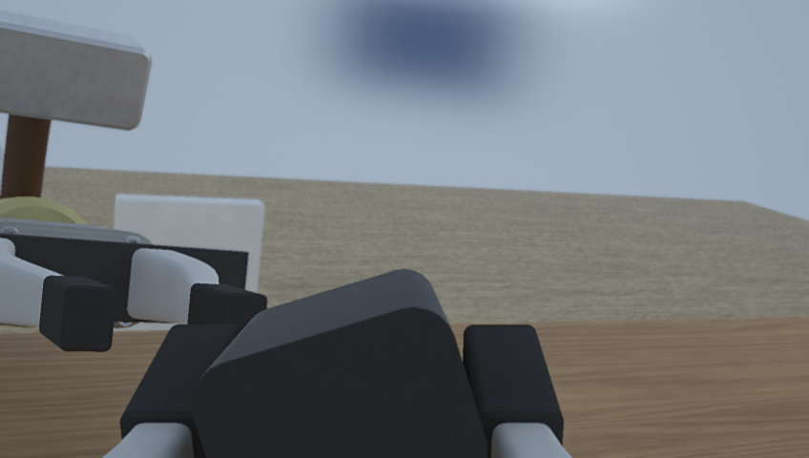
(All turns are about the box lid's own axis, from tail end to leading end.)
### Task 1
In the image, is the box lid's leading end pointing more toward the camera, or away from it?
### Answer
Away
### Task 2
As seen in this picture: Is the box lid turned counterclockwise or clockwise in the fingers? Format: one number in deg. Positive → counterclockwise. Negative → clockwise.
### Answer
17
